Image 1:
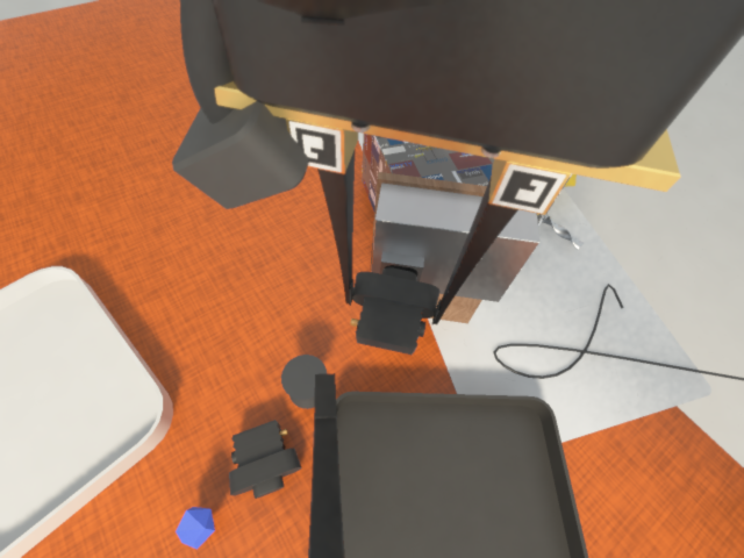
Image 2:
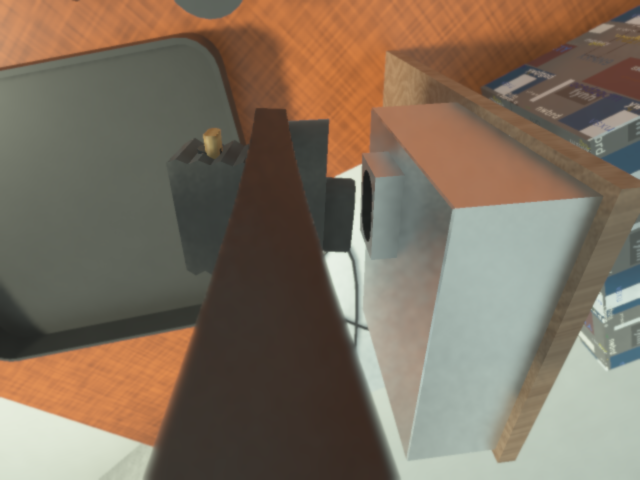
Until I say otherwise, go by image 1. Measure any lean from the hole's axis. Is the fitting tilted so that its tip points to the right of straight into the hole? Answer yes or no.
yes

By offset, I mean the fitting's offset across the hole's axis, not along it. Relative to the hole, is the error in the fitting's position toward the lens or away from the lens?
Toward the lens

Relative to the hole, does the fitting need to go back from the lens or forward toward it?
Back from the lens, 5.5 mm.

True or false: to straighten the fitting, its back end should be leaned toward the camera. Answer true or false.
true

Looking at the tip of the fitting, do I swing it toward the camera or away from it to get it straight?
Away
